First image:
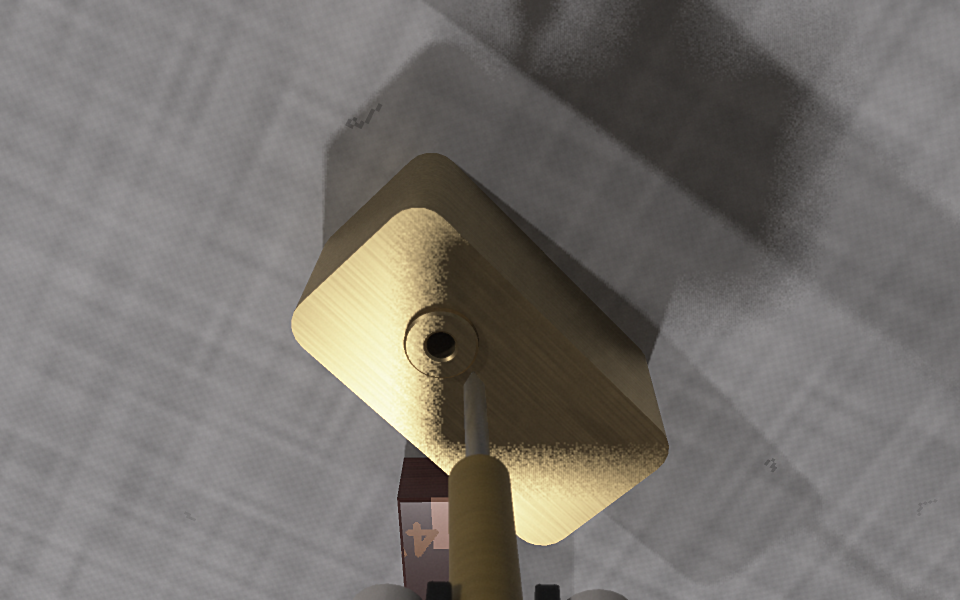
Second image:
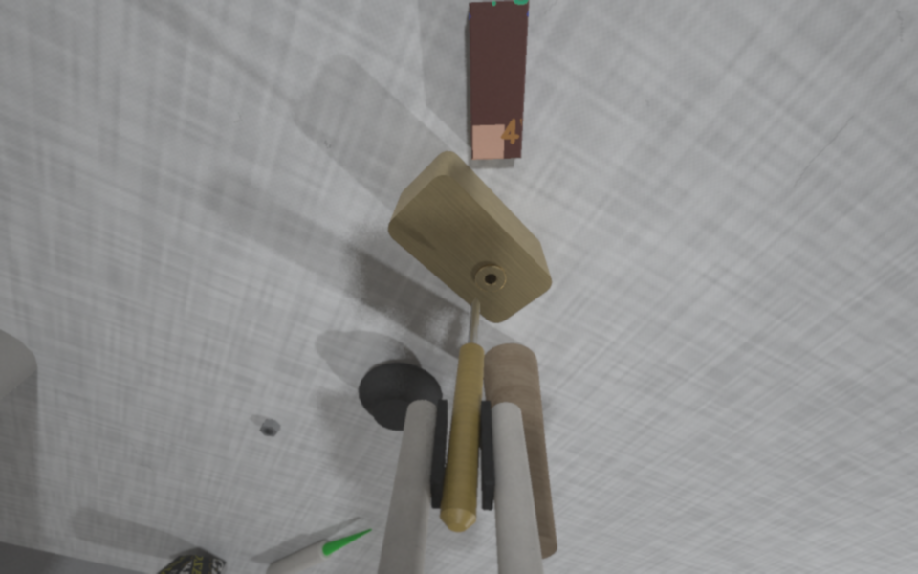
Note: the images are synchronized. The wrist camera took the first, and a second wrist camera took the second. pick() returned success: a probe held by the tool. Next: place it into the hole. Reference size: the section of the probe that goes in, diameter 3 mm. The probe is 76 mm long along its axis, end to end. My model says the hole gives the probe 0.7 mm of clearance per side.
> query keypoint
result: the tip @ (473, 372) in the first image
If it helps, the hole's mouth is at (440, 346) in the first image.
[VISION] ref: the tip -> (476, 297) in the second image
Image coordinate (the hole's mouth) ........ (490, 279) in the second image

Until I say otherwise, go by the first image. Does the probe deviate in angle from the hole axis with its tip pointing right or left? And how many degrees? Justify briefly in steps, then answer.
Tip at (473, 372)
30 mm back along its center line: (480, 493)
If it were straight, that would be at (465, 496)
The difference has a component of 14.5 px right
At about 8.6 px/mm, that's 14.5 / 8.6 = 1.7 mm
Its rear end leans asin(1.7 / 30) = 3° that way, so its tip points left
=> 3° left
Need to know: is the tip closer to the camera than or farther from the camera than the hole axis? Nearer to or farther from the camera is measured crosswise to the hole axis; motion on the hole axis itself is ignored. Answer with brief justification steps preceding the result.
The first image: tip at (473, 372), hole at (440, 346)
The second image: tip at (476, 297), hole at (490, 279)
Let g be the gap along the axis, d the offset away from the first image's camera, and s the offset to the right in the first image
s ≈ 5.2 mm
In the first image it looks 3.1 mm out along the axis: 0.46 g + 0.89 d - 0.03 s = 3.1
In the second image it looks 5.8 mm out along the axis: 0.54 g - 0.82 d - 0.17 s = 5.8
Solving: g = 10.0 mm, d = -1.5 mm
=> Closer
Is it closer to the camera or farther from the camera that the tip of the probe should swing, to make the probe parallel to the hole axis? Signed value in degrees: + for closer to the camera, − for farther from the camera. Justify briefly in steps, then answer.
If it were straight, the probe would be seen about 29° from end-on
It's seen about 28° from end-on
Its rear end leans 29 - 28 = 1° closer to the camera, so its tip points farther from the camera
=> 1
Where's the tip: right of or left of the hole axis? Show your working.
Tip at (473, 372), hole at (440, 346)
Gap along the axis ≈ 10.0 mm
Pushed straight in, it lands at (475, 341)
Its miss has a component of 33.9 px right
Scale that way ≈ 6.54 px/mm
Offset = 33.9 / 6.54 = 5.2 mm
=> Right
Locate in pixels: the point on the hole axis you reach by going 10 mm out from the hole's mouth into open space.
(436, 378)
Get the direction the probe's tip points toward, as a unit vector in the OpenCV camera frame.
[-0.03, -0.40, 0.92]
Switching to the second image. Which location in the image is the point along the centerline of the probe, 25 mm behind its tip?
(472, 346)
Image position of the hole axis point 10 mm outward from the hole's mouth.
(491, 295)
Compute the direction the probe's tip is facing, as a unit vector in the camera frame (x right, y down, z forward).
[0.09, -0.57, 0.82]
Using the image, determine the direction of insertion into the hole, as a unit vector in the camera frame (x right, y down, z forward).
[0.03, -0.55, 0.83]
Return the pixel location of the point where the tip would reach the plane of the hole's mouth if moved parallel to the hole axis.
(476, 281)
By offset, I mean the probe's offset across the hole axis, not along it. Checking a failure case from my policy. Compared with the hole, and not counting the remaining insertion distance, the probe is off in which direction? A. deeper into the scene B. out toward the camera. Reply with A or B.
A
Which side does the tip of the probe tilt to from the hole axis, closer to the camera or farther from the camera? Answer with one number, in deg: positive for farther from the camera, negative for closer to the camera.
-1
